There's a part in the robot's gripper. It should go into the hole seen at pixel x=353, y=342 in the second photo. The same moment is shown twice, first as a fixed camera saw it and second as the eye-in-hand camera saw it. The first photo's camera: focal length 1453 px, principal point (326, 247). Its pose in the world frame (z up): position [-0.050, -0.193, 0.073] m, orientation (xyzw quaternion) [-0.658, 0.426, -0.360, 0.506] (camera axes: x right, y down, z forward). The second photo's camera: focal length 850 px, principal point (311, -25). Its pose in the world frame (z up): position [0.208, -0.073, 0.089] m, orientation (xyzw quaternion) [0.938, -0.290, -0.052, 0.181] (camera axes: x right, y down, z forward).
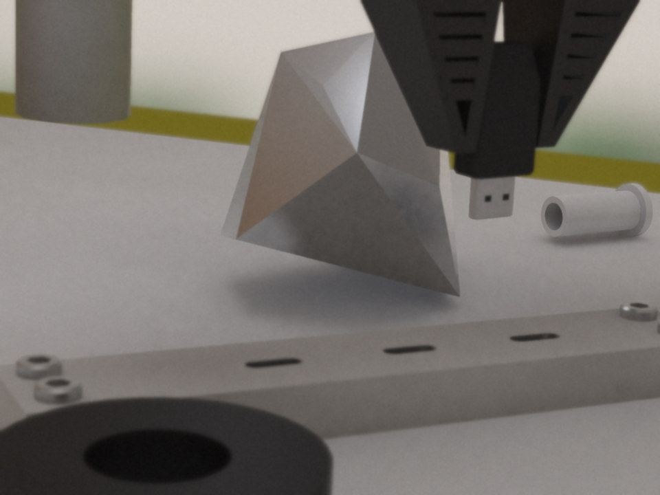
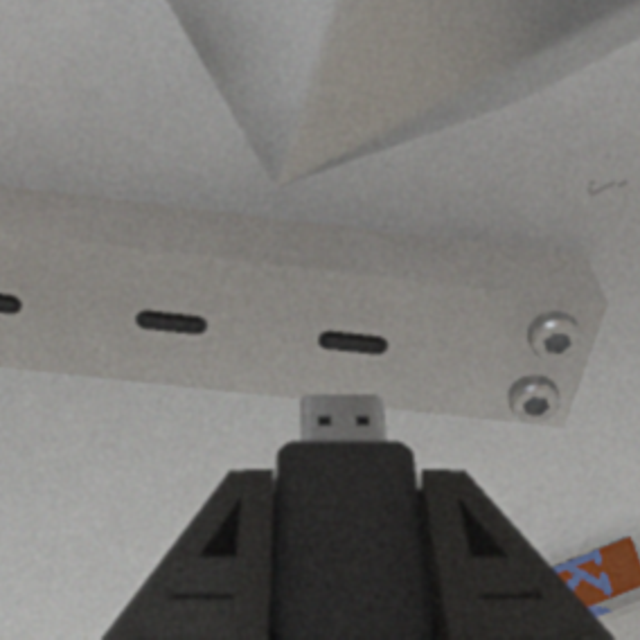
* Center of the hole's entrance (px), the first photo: (534, 337)
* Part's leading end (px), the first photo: (490, 216)
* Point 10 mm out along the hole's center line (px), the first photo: (539, 276)
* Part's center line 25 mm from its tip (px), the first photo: (501, 60)
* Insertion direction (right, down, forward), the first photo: [-0.04, 0.97, 0.23]
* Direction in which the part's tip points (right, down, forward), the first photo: [-0.04, 0.97, 0.23]
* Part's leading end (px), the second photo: (341, 401)
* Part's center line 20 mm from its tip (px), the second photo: (351, 617)
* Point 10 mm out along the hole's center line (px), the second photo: (357, 411)
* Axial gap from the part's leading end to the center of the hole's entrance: 18 mm
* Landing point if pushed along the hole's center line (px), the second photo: (335, 277)
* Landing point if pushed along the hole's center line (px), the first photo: (483, 322)
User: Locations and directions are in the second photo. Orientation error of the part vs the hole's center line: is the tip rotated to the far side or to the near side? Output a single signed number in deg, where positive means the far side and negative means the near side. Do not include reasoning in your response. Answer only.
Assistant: 0
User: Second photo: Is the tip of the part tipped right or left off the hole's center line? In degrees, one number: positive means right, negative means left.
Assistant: 0
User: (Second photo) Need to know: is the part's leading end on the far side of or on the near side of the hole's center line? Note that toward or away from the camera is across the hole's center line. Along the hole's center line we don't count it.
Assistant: Near side
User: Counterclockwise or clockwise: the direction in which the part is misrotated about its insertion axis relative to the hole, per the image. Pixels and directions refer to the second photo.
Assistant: counterclockwise
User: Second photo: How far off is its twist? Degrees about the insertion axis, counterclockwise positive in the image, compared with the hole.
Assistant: +8
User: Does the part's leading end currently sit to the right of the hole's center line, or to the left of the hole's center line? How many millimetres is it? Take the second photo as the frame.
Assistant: Left, 2 mm
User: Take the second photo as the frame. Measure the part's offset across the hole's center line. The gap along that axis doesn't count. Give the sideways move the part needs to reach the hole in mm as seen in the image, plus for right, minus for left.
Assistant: +2 mm
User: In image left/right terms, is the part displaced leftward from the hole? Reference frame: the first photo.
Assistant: Yes
